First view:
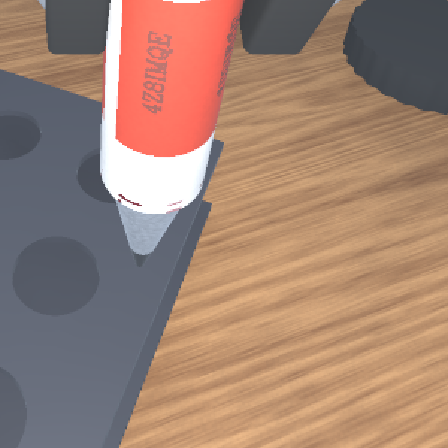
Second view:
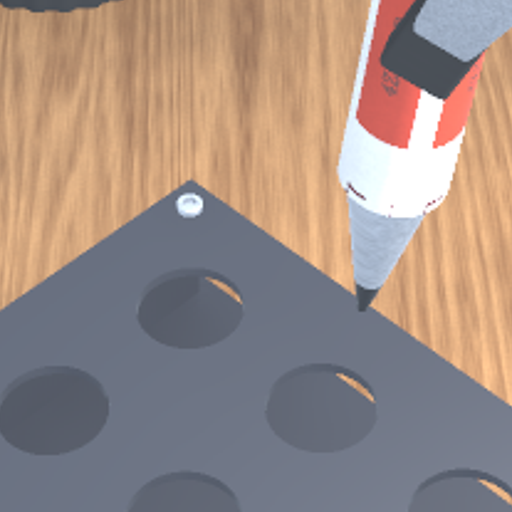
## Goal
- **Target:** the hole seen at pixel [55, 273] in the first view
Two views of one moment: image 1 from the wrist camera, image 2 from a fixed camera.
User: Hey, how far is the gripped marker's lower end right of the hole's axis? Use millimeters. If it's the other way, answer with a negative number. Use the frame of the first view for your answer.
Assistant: 18
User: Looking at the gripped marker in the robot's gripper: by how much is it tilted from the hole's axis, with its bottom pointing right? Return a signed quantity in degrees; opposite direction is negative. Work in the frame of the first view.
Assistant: 0
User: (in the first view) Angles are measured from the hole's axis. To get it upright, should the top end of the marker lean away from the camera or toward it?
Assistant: away
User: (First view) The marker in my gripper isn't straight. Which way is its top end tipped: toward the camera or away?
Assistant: Toward the camera.
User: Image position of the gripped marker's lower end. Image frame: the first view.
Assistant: x=139, y=262
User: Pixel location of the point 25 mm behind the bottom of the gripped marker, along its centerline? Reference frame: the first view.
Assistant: x=147, y=197
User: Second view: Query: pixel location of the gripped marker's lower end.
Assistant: x=362, y=308
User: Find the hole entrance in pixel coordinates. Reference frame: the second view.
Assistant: x=321, y=407
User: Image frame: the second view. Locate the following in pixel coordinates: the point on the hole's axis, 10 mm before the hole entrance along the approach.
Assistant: x=322, y=369
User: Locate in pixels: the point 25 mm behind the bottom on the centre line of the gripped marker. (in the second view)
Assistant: x=384, y=213
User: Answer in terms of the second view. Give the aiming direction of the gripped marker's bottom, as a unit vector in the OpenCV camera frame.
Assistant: [-0.12, 0.68, 0.72]
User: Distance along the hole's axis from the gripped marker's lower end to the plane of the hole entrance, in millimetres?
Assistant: 7 mm
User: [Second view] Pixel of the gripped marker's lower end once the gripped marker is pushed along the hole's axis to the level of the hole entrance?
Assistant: x=361, y=333
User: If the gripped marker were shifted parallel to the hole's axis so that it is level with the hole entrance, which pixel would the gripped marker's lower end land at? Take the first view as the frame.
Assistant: x=137, y=281
